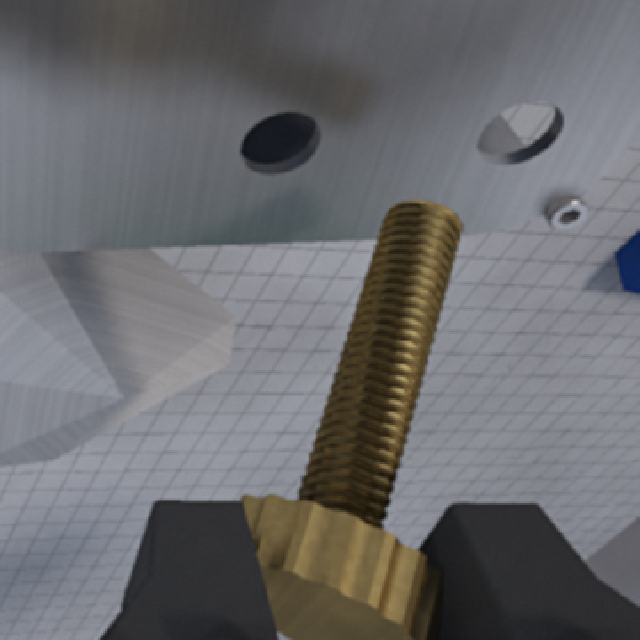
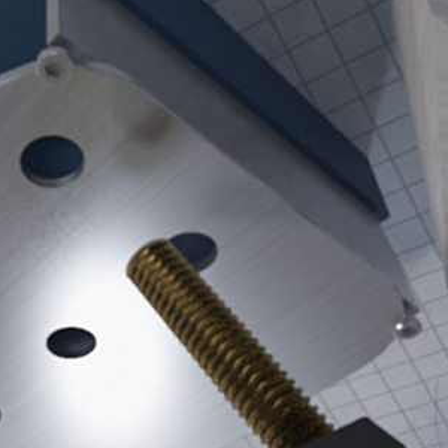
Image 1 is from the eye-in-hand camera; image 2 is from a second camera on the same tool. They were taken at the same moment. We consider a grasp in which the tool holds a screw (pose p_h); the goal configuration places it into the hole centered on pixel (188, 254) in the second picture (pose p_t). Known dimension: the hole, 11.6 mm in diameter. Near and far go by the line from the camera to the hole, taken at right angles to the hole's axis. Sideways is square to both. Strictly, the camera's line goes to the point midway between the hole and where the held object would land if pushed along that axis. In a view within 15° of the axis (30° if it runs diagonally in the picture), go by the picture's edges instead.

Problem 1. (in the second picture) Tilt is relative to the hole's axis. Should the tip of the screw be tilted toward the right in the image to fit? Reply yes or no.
yes
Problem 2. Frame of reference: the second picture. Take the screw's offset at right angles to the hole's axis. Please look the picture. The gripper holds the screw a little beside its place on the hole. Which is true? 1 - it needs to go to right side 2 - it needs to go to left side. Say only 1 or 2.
1
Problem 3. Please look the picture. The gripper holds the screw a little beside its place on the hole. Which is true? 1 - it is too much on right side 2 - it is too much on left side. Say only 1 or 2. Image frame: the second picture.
2
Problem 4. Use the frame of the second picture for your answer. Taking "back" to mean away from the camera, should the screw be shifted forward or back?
back
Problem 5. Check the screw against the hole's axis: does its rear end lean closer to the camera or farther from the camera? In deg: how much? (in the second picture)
farther, 15.1°
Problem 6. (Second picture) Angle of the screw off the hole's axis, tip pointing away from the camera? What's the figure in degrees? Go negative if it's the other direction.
-15.1
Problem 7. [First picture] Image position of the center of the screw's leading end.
(423, 221)
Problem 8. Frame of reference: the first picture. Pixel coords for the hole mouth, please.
(280, 144)
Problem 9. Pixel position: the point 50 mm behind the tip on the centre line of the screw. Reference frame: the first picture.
(328, 549)
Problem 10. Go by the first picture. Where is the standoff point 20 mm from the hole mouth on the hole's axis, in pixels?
(321, 234)
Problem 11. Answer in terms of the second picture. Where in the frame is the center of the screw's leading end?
(147, 258)
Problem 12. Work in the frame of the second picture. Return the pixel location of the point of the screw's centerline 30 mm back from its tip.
(261, 392)
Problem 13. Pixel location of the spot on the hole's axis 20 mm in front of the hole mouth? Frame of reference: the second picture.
(202, 331)
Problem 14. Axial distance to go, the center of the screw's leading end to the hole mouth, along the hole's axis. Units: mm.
14.7 mm
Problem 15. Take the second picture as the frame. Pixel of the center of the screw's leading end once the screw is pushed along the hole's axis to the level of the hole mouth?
(139, 203)
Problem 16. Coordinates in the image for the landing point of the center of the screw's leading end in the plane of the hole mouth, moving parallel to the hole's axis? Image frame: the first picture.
(385, 156)
